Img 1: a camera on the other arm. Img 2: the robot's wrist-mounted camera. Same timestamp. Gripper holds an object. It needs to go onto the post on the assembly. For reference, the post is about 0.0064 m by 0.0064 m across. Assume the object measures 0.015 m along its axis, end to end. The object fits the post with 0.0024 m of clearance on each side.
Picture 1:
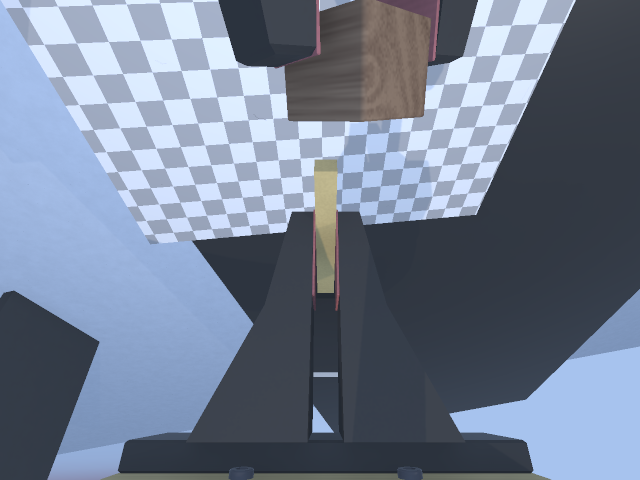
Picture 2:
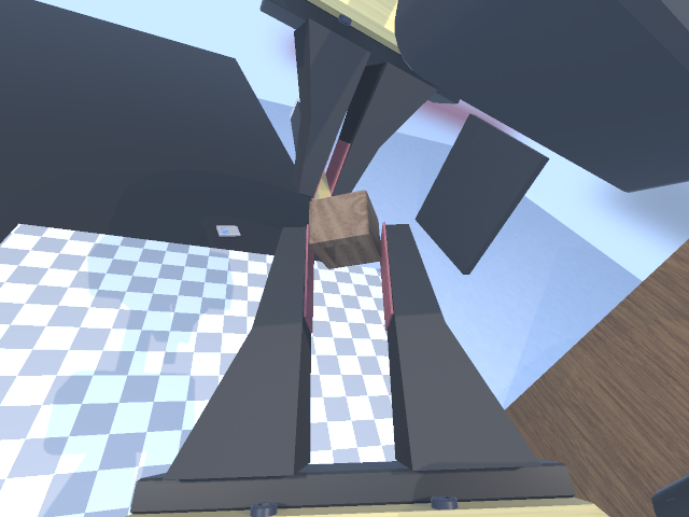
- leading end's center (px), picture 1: (355, 119)
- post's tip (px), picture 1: (325, 165)
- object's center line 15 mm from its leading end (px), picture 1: (356, 25)
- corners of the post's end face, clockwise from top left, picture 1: (314, 159), (336, 159), (337, 171), (314, 171)
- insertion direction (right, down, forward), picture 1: [0.00, 0.73, 0.68]
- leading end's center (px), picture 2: (345, 211)
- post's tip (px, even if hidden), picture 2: (326, 221)
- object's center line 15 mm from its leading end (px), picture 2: (346, 251)
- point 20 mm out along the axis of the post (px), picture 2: (334, 254)
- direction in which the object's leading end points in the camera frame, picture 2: [-0.03, -0.88, 0.47]
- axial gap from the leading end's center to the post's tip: 0.022 m
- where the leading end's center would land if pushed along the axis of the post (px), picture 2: (335, 177)
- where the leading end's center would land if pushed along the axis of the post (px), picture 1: (349, 210)
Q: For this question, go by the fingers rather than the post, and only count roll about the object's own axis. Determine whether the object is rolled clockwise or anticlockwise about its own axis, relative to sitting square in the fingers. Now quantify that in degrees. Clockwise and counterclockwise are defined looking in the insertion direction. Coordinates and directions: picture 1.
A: anticlockwise, 16.0°
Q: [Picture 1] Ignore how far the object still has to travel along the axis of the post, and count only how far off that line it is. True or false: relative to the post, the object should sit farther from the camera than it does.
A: True
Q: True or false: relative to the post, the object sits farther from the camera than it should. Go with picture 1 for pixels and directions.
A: False
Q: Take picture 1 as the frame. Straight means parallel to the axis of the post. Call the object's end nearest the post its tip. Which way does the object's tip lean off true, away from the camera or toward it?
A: Toward
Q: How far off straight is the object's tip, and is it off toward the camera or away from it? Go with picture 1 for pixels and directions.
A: 21.6°, toward the camera
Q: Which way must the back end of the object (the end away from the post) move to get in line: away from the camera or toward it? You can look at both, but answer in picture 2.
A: Toward it
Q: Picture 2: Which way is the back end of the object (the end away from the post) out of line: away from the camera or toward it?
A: Away from the camera
